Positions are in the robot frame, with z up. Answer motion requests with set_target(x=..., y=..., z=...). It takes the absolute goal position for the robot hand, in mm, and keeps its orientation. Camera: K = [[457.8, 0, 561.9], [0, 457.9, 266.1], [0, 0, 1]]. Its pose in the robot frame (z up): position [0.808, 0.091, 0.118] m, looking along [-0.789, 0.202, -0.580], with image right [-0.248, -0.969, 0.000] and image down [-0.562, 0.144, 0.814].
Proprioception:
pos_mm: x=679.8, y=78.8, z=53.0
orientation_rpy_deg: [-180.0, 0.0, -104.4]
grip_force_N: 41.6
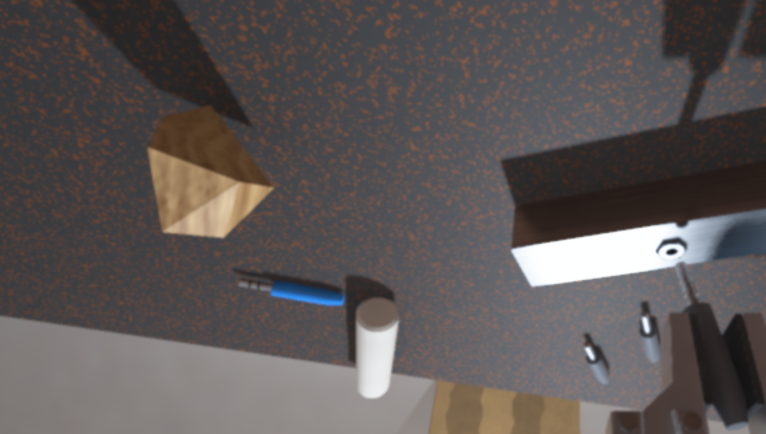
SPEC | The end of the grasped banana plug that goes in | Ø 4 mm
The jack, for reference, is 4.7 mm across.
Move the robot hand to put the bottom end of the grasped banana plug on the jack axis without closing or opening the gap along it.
set_target(x=677.6, y=80.7, z=53.0)
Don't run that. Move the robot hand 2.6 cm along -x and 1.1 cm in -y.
set_target(x=653.8, y=67.8, z=53.0)
